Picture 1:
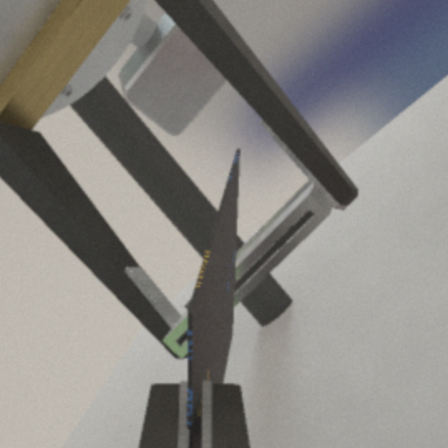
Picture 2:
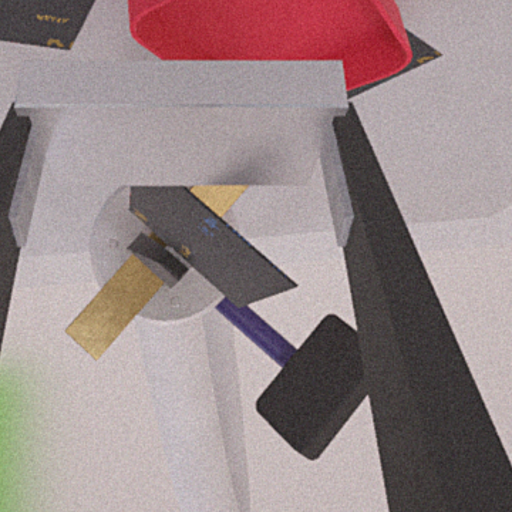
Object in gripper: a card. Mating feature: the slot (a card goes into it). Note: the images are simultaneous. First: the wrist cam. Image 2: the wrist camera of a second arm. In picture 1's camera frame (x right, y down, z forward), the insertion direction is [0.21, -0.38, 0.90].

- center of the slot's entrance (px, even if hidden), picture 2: (183, 170)
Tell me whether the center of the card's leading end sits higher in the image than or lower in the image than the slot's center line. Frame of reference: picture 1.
higher
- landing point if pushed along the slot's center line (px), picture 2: (214, 202)
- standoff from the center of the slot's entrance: 7.0 mm
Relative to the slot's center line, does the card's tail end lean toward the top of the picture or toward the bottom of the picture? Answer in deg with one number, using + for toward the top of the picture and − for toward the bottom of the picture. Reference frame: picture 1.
-12
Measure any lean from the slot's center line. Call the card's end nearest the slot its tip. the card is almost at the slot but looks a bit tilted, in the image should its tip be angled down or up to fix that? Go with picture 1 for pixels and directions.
its tip should be angled down.
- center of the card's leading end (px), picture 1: (234, 247)
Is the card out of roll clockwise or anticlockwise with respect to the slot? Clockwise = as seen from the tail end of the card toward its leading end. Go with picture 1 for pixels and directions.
anticlockwise
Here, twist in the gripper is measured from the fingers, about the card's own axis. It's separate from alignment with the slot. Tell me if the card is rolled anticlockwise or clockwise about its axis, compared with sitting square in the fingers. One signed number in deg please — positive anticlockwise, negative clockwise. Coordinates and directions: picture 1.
0
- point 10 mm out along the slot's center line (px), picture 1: (235, 290)
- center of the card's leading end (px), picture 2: (213, 213)
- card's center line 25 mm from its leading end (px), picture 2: (202, 229)
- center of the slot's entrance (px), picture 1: (241, 281)
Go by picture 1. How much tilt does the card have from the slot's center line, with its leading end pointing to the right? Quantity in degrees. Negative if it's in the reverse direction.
-4
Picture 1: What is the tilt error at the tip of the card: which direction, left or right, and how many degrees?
Left, 4°
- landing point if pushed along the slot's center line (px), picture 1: (239, 241)
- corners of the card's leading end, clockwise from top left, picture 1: (236, 153), (240, 153), (233, 329), (230, 328)
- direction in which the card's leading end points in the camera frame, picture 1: [0.13, -0.56, 0.82]
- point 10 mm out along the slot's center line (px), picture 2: (183, 187)
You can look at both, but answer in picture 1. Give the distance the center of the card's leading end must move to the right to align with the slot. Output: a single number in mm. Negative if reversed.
+0.9
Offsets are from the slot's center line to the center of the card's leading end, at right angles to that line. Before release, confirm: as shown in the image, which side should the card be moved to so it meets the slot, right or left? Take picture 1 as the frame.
Right
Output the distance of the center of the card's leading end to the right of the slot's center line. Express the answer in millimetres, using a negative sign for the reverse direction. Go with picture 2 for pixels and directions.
+7.9
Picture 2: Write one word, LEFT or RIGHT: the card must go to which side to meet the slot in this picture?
LEFT
